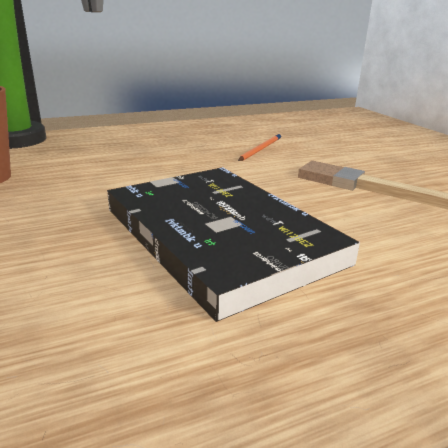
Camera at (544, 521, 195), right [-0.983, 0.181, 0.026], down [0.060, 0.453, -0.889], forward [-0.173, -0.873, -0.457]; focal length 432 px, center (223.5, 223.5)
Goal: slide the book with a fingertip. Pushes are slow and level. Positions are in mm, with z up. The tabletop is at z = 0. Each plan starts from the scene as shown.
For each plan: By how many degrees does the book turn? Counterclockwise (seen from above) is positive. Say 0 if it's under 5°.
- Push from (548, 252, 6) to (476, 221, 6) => 22
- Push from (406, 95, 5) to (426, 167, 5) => -14
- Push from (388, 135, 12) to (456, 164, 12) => 0
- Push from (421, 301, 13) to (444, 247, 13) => 0
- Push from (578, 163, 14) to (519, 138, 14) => -18
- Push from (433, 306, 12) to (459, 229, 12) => 0
